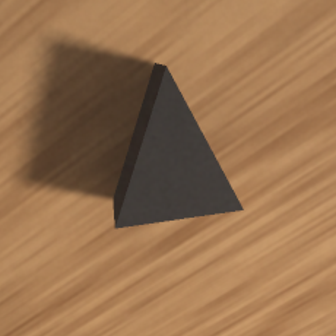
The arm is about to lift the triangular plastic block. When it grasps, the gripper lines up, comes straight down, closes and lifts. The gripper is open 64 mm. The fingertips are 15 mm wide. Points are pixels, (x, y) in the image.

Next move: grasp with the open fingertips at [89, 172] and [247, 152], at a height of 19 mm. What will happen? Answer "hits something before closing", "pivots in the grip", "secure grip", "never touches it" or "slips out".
secure grip
